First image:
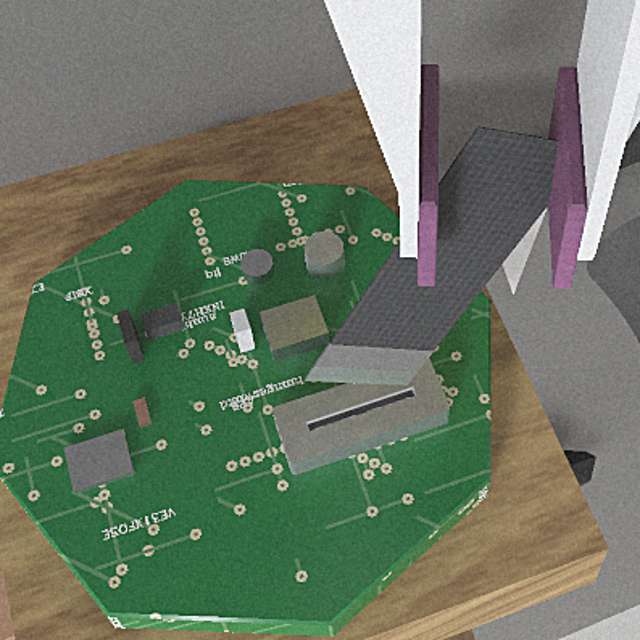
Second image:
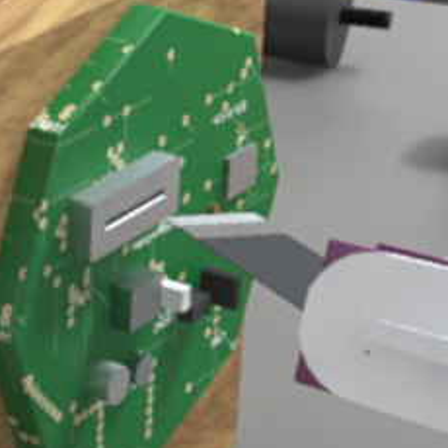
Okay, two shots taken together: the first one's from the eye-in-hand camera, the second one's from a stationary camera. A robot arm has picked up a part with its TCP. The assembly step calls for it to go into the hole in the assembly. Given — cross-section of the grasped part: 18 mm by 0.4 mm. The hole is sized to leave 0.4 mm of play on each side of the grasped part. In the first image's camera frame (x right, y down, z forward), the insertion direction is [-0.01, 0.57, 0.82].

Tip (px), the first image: (356, 382)
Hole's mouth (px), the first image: (361, 408)
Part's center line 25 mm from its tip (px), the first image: (425, 289)
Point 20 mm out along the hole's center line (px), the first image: (357, 354)
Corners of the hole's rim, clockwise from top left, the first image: (307, 423), (412, 388), (414, 394), (309, 429)
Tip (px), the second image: (209, 216)
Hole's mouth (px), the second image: (136, 208)
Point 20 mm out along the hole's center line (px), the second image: (236, 235)
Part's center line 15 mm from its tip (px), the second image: (258, 247)
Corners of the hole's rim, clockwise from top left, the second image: (106, 222), (164, 189), (164, 195), (106, 228)
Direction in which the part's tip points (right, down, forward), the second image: [-0.39, -0.41, 0.83]
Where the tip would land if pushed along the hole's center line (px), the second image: (139, 197)
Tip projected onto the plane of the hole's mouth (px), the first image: (359, 419)
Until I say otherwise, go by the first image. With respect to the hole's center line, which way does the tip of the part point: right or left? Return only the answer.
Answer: Left
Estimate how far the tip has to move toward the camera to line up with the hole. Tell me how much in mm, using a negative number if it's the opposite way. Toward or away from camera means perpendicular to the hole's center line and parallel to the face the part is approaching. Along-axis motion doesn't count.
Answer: -2
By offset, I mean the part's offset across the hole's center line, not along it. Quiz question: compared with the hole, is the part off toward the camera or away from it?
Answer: Toward it
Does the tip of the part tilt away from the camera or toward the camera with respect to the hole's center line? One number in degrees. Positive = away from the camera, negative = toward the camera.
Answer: -7.8
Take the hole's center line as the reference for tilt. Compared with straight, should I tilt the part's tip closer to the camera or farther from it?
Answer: Farther from the camera.
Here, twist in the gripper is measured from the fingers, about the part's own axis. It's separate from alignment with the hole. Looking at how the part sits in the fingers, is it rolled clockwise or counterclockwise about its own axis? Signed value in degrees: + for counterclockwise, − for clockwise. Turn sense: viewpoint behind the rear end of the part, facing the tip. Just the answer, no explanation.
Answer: 15.7
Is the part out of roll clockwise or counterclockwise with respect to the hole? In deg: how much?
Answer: 7.9 degrees clockwise
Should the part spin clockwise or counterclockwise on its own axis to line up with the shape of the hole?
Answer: Counterclockwise
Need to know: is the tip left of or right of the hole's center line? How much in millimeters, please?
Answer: 0 mm
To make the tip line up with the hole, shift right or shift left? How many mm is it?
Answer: 0 mm
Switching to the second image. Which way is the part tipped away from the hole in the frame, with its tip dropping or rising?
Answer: rising
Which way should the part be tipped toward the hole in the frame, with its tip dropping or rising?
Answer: dropping
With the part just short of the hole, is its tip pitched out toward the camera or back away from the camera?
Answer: Back away from the camera
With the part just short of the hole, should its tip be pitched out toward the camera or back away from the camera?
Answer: Out toward the camera
